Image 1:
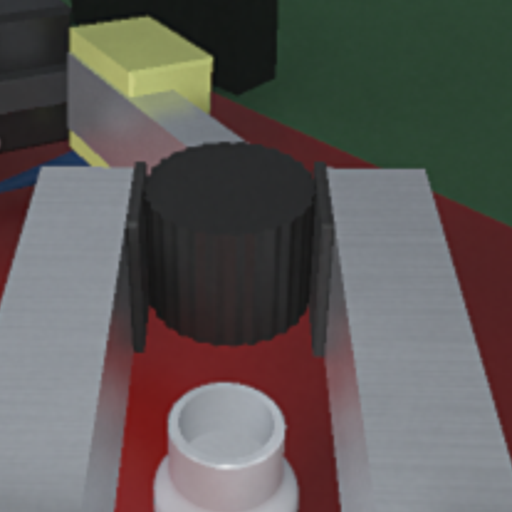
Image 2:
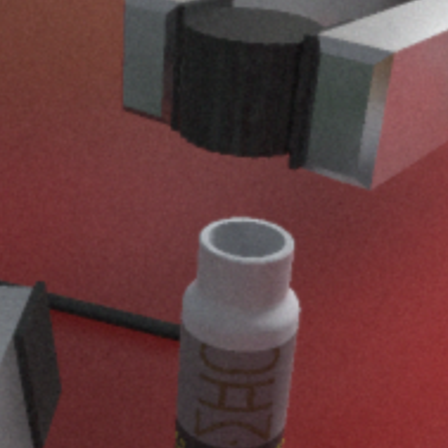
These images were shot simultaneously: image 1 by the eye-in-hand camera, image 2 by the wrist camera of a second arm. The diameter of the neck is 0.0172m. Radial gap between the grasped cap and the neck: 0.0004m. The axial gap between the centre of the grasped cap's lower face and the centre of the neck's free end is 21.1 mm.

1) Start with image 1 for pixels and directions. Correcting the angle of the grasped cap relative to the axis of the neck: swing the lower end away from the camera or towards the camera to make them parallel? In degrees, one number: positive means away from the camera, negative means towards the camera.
-1.1

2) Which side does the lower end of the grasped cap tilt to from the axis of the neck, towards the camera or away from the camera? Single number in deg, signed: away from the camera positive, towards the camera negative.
1.1

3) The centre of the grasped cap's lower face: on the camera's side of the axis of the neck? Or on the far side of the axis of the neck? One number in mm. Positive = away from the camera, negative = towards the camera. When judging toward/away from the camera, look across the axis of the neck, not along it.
3.6
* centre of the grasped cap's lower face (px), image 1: (228, 292)
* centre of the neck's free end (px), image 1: (226, 422)
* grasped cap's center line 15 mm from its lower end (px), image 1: (229, 202)
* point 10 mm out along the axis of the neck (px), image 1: (226, 370)
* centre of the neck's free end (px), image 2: (246, 238)
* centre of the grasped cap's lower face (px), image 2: (243, 132)
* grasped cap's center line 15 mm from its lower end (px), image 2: (252, 41)
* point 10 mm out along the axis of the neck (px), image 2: (251, 187)
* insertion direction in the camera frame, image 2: [-0.04, 0.85, 0.53]
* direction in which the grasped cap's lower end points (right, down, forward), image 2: [-0.06, 0.86, 0.51]
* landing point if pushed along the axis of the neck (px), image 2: (234, 245)
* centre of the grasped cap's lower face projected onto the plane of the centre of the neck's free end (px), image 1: (227, 404)

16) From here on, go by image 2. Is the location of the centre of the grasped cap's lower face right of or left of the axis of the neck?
left

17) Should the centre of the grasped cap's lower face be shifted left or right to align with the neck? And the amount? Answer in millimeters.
right, 2.1 mm
